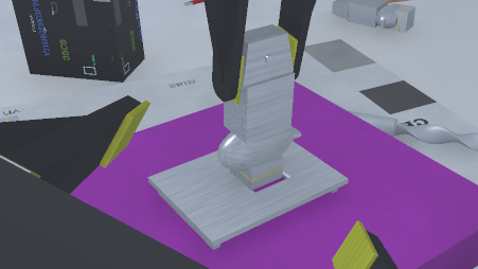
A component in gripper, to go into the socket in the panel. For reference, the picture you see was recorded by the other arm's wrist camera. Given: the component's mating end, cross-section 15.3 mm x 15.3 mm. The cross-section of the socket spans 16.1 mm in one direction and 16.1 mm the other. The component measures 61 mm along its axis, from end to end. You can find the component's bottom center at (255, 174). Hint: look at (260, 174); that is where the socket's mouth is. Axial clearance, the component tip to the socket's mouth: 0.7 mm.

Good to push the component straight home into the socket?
No. Tilt the component's back end 3° left and 2° farther from the camera, pivoting on its bottom. Move the component 1.9 mm right and 1.3 mm farther from the camera. Then guide it straight in.

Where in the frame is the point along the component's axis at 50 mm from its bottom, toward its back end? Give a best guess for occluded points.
(259, 62)

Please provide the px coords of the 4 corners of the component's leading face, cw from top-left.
(230, 171), (259, 160), (281, 178), (251, 190)

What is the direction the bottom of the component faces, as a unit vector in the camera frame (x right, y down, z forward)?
[-0.05, 0.81, 0.58]

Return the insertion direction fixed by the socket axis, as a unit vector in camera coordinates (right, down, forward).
[0.00, 0.84, 0.55]

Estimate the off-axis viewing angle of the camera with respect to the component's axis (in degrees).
53°

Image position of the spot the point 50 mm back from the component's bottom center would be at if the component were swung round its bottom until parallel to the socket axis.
(252, 60)

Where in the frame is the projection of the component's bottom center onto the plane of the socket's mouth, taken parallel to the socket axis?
(255, 176)
